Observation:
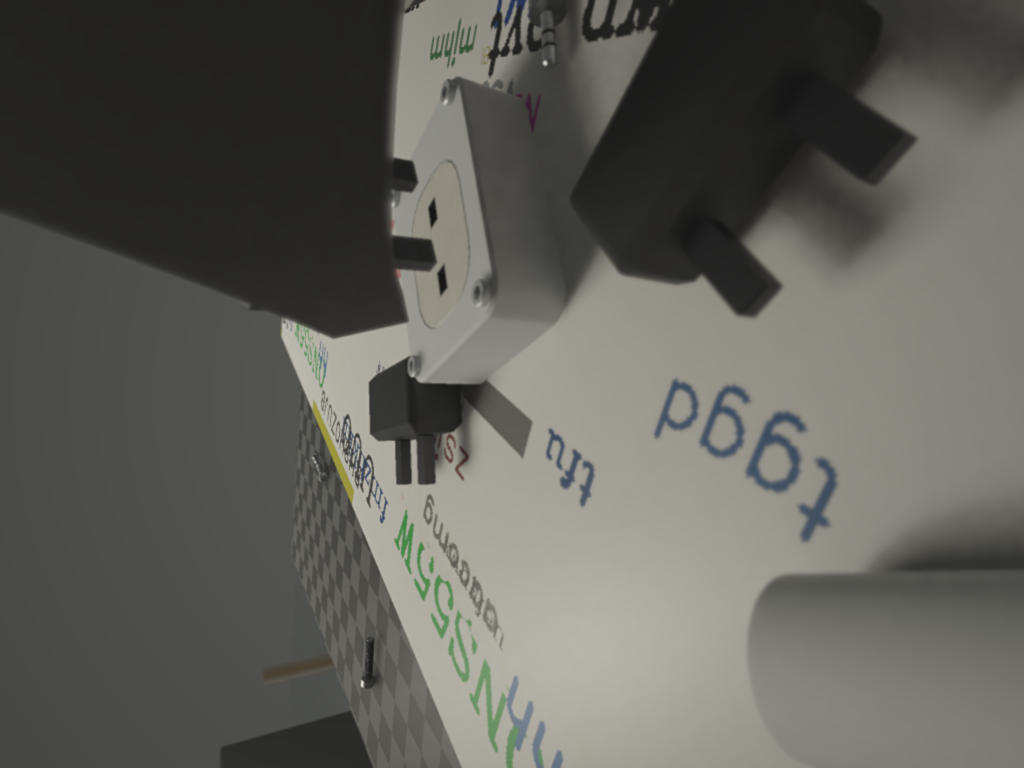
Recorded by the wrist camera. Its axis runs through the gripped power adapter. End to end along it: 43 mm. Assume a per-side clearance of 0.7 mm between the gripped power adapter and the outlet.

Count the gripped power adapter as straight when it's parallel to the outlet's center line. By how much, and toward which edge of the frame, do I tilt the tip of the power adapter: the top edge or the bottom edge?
3° toward the bottom edge
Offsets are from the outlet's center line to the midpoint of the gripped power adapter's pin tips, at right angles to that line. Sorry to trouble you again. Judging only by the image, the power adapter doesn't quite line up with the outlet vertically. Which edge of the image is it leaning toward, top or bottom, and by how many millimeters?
Top, 7 mm
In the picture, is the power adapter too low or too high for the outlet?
It's too high in the picture.
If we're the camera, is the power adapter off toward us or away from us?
toward us
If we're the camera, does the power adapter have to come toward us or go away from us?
away from us
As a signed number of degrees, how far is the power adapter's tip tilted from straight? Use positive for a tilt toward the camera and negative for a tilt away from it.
-4°
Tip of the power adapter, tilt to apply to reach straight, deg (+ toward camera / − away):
4°
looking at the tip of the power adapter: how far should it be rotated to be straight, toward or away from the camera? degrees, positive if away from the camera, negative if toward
-4°
